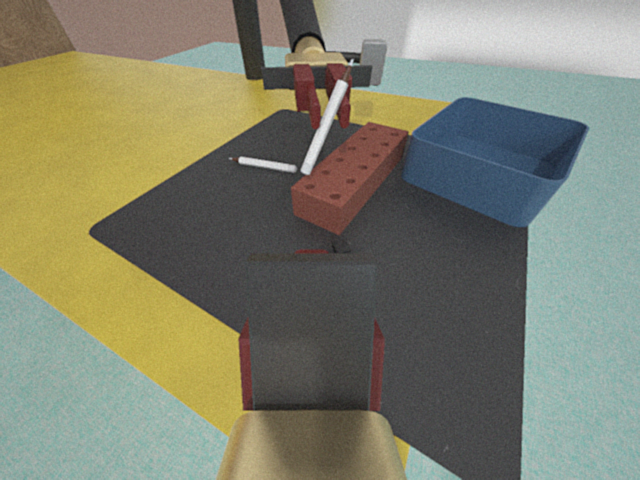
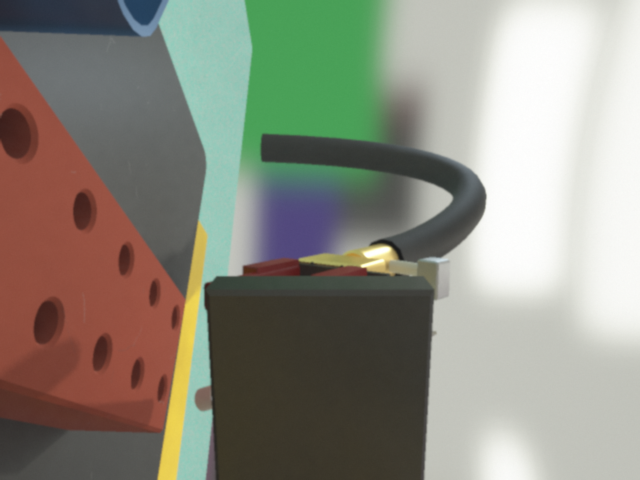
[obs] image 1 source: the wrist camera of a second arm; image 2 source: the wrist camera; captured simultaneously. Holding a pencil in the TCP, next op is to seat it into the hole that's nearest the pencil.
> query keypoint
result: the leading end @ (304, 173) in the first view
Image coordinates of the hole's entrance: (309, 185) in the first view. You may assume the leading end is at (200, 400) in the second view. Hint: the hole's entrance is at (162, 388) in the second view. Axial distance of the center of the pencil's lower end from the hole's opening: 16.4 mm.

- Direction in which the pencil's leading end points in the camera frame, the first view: [-0.40, 0.84, 0.38]
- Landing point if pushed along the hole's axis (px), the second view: (163, 398)
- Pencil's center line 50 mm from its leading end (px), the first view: (325, 124)
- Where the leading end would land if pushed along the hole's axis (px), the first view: (305, 186)
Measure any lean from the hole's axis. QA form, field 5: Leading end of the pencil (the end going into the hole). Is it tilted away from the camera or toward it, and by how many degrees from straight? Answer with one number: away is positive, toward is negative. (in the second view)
31°
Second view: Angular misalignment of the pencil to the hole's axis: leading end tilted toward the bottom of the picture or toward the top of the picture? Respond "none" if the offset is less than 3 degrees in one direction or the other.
Down
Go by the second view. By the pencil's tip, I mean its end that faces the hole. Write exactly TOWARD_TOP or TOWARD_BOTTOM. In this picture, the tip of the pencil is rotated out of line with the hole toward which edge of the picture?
TOWARD_BOTTOM
